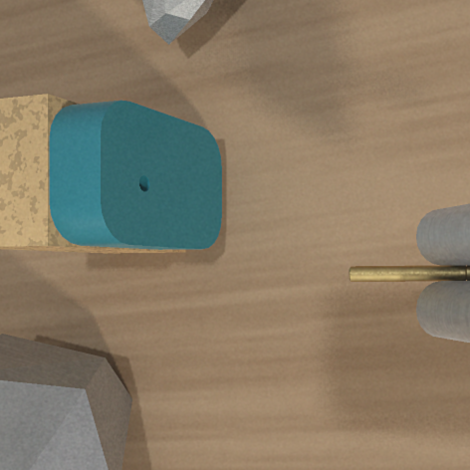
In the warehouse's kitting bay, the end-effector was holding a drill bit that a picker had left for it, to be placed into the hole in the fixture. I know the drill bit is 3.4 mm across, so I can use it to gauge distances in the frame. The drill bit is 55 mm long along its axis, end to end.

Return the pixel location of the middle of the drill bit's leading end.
(349, 274)

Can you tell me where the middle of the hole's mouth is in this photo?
(144, 183)

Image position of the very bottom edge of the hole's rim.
(144, 191)

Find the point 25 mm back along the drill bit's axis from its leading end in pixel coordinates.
(467, 273)

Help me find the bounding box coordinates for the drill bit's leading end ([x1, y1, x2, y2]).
[348, 266, 350, 281]

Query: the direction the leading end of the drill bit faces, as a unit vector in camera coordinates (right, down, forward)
[-1.00, 0.01, 0.09]

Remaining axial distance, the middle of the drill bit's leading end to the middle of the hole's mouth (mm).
68.0 mm

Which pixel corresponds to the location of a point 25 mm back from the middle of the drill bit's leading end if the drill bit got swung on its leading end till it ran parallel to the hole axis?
(464, 274)

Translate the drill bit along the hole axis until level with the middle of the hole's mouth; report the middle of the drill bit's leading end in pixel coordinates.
(90, 273)

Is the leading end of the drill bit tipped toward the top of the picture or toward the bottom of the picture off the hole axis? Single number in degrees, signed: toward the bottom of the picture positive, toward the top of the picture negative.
-1

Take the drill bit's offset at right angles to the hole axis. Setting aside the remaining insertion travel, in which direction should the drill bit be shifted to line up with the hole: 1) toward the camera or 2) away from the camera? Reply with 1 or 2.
2

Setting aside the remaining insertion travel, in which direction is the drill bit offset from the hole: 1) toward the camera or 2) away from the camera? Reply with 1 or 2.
1

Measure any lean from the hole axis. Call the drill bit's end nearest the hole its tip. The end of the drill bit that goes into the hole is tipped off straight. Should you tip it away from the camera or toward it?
away

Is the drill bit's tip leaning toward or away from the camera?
It's leaning toward the camera.

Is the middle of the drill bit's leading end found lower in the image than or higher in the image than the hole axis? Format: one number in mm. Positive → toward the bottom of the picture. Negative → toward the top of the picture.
22.9

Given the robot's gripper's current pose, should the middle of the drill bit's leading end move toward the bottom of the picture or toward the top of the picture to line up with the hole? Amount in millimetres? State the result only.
up, 22.9 mm
